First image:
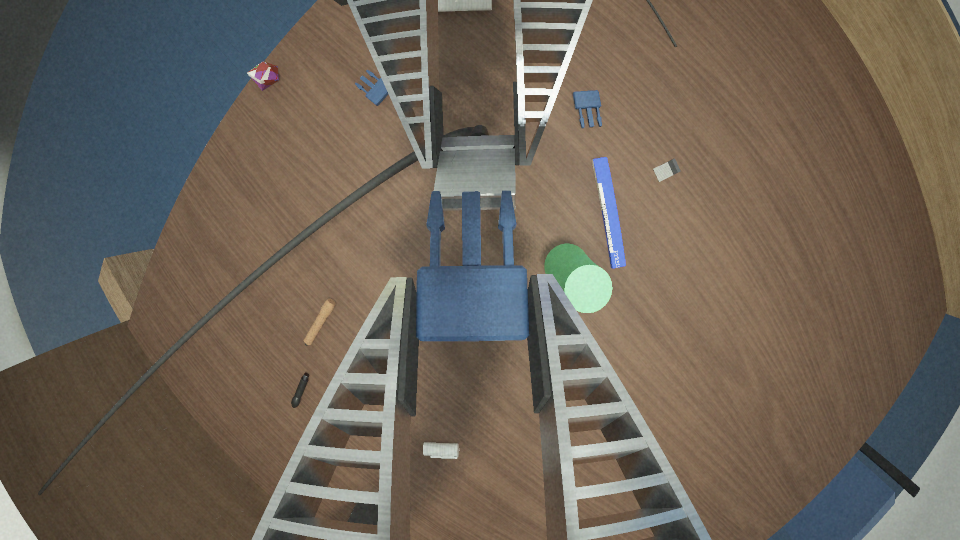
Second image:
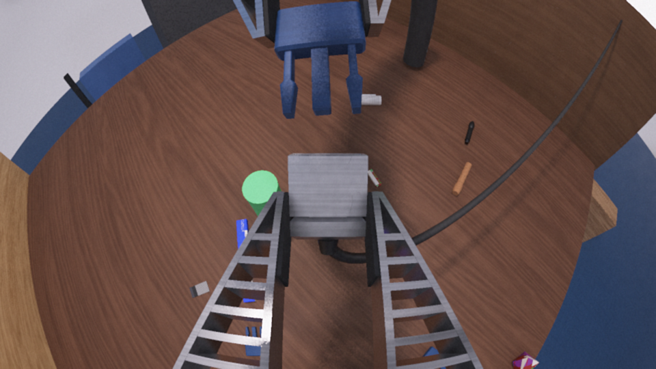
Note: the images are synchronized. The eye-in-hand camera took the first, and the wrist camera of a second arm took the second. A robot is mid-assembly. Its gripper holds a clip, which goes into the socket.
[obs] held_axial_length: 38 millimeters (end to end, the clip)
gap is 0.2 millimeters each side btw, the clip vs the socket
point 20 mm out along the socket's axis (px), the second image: (328, 96)
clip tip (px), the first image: (471, 194)
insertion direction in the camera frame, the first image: [0.05, -0.88, 0.47]
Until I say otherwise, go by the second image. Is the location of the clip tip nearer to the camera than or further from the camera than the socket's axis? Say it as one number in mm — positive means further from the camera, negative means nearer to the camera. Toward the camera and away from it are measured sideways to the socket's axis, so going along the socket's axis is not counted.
-19.1
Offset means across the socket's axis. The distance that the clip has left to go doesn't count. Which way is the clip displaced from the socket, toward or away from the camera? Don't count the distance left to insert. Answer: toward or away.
toward
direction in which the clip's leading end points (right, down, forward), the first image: [-0.02, -0.98, 0.22]
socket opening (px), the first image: (474, 202)
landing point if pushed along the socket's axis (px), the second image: (322, 158)
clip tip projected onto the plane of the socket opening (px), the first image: (473, 161)
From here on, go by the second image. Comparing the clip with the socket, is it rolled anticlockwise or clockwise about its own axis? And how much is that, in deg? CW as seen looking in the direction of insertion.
clockwise, 6°
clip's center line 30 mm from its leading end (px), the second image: (319, 27)
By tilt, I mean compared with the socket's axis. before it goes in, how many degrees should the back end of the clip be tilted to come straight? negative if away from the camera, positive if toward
+16°
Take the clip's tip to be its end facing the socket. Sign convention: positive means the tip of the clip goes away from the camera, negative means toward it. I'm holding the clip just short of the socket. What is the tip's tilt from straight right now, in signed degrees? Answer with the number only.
-16
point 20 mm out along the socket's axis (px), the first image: (471, 255)
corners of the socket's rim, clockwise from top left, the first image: (438, 198), (510, 197), (511, 207), (440, 208)
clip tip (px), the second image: (322, 112)
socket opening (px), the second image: (328, 154)
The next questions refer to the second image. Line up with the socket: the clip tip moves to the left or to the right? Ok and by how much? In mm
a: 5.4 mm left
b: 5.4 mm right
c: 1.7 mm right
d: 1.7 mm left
c
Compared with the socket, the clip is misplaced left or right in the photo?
Left
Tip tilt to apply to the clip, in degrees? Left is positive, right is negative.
+2°
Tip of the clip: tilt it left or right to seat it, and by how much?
Left by 2°
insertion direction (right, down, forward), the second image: [0.00, 0.98, 0.18]
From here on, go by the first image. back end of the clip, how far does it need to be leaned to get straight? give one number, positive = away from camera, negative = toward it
-15°
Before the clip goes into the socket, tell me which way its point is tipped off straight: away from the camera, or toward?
Toward
